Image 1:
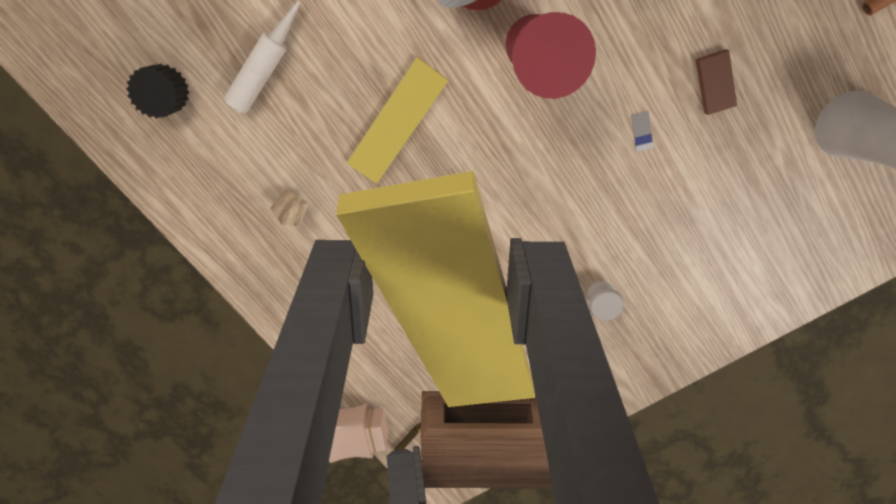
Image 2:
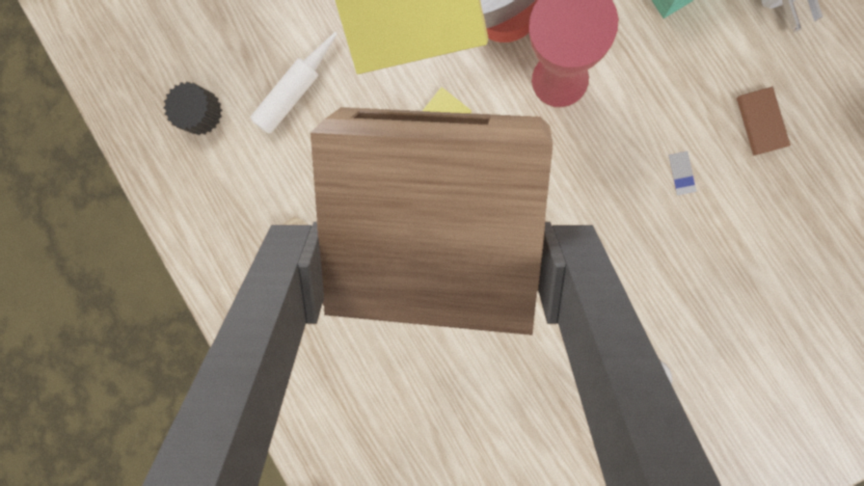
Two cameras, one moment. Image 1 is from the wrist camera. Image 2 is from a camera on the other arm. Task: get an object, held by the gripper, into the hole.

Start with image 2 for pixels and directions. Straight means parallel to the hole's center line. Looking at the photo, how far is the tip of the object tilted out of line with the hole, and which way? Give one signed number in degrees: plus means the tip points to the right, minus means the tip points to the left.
15°
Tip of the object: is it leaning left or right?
Right.
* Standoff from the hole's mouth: 11 mm
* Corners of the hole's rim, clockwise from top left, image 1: [444, 402], [531, 403], [533, 422], [444, 422]
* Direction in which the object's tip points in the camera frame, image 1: [0.23, 0.60, 0.77]
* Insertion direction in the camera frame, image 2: [-0.02, 0.90, 0.43]
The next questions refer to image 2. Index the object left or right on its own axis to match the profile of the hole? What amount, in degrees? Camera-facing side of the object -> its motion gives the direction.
0°
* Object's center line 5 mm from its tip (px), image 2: [415, 30]
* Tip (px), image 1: [490, 394]
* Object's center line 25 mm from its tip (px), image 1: [473, 353]
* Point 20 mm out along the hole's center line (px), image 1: [493, 379]
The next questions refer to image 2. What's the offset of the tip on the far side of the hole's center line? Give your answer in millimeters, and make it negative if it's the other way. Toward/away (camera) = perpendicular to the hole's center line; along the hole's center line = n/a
0
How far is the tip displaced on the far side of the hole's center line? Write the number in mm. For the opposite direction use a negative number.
0
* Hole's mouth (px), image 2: [421, 117]
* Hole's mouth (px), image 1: [488, 412]
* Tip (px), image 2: [422, 58]
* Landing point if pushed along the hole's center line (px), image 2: [421, 117]
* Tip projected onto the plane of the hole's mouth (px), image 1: [488, 411]
